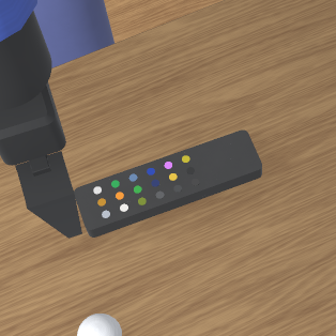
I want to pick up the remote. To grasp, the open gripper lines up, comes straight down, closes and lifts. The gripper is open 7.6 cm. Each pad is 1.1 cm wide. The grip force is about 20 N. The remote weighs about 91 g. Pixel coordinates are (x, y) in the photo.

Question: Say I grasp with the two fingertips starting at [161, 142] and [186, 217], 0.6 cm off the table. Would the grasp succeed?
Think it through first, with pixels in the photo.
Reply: Way in: clear.
The fingers overlap it by 1.1 cm from their tips.
Width at the pads: 4.2 cm
Once gripped, the pads press on it head-on.
Weight: about 91 g
Center of mass: [169, 182], 0.4 cm horizontally from the middle of where it's gripped
The pads can hold that.
Answer: Yes.
